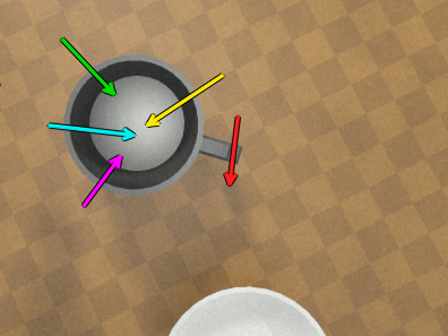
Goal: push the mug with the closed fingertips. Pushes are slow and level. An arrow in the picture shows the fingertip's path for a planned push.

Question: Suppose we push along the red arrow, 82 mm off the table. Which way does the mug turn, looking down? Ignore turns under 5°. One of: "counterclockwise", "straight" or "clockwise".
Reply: clockwise

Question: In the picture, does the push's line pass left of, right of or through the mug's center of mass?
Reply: Right of it
